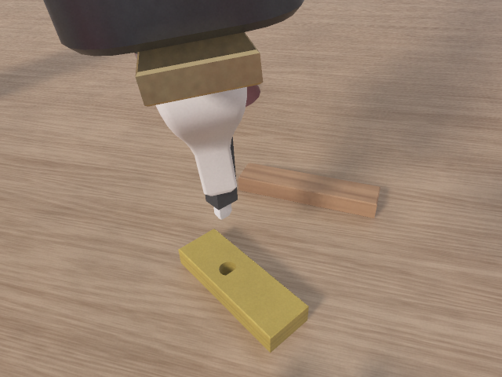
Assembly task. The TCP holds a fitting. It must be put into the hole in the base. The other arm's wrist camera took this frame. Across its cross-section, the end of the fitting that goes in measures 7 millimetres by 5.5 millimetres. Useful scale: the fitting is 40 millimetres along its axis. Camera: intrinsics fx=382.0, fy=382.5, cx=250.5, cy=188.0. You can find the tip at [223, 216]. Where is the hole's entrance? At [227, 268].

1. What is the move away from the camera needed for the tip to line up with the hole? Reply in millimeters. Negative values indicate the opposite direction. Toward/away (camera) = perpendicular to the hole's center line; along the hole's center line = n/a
-1
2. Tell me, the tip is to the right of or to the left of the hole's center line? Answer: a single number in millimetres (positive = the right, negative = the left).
0
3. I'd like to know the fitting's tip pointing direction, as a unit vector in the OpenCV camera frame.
[0.05, 0.82, 0.57]
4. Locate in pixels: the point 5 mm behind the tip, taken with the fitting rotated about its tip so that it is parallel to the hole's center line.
[222, 206]
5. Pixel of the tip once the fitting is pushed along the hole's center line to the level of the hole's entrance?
[228, 266]
